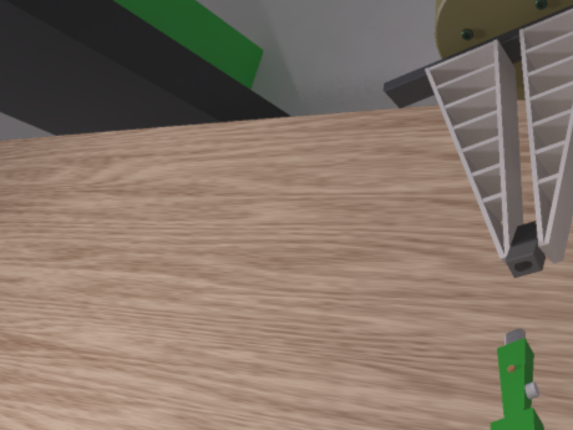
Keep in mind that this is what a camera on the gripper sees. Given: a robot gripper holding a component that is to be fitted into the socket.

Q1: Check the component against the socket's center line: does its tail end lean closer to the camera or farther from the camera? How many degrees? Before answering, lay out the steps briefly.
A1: If it were straight, the component would be seen about 42° from end-on
It's seen about 37° from end-on
Its tail end leans 42 - 37 = 5° closer to the camera, so its tip points farther from the camera
Final answer: 5 degrees closer
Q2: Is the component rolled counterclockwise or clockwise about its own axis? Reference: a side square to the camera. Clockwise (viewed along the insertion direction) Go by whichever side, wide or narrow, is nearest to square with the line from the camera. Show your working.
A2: Across its tip, its midline runs from (505, 337) to (525, 330)
Square to the camera, that would run from (504, 334) to (525, 333)
So it's rolled about 23° counterclockwise
Final answer: counterclockwise
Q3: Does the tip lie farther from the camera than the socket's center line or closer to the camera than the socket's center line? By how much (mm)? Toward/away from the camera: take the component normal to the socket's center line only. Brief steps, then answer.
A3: Tip at (515, 334), socket at (523, 266)
Gap along the axis ≈ 29.6 mm
Pushed straight in, it lands at (532, 273)
Its miss has a component of 4.1 px farther from the camera
Scale that way ≈ 2.62 px/mm
Offset = 4.1 / 2.62 = 1.6 mm
Final answer: 1.6 mm farther
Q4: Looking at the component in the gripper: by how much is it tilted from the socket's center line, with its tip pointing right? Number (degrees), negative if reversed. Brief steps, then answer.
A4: Tip at (515, 334)
30 mm back along its center line: (517, 415)
If it were straight, that would be at (491, 419)
The difference has a component of 23.4 px right
At about 4.41 px/mm, that's 23.4 / 4.41 = 5.3 mm
Its tail end leans asin(5.3 / 30) = 10° that way, so its tip points left
Final answer: -10
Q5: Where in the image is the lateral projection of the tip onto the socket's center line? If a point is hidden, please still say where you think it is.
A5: (504, 326)
